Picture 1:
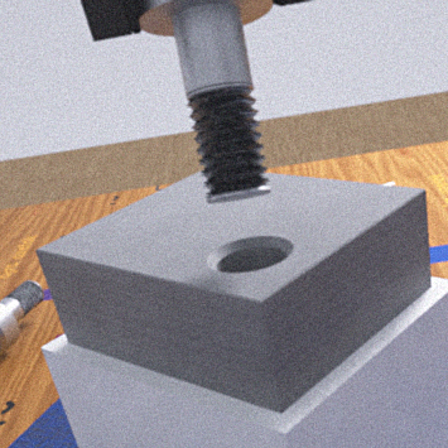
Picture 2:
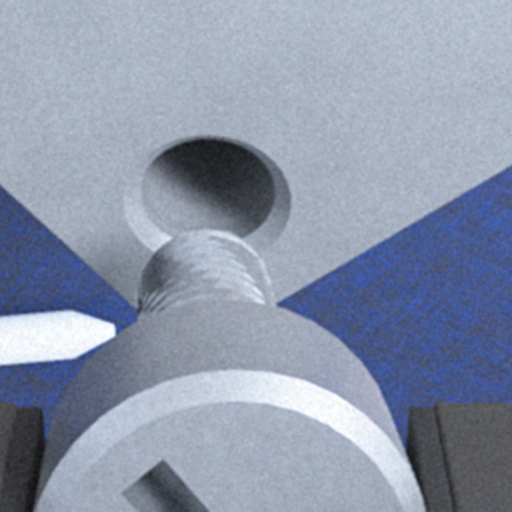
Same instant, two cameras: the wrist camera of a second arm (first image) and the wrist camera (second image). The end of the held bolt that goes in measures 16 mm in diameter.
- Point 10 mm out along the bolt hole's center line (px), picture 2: (206, 257)
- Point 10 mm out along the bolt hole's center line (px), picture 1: (242, 214)
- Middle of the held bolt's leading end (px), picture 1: (239, 198)
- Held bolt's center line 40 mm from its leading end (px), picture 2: (221, 468)
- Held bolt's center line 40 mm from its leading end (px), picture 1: (206, 16)

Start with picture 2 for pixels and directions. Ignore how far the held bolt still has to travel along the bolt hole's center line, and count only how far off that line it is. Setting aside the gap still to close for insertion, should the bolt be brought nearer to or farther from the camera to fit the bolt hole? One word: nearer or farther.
nearer

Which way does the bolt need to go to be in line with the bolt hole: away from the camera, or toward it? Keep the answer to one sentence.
It needs to go toward the camera.
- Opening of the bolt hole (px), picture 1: (250, 253)
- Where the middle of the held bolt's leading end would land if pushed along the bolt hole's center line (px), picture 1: (250, 255)
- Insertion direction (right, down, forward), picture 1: [0.14, 0.84, 0.53]

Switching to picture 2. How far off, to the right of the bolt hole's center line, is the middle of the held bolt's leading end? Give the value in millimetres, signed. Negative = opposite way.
-0.1

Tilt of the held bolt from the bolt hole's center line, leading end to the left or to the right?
Left

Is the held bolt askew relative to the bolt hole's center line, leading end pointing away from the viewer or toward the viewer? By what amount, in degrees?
Away, 22°

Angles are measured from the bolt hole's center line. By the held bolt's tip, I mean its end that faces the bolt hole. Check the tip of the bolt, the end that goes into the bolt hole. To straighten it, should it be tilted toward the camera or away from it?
Toward the camera
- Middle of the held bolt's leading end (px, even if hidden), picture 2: (204, 290)
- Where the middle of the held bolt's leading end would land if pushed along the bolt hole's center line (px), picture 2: (206, 210)
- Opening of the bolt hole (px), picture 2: (207, 203)
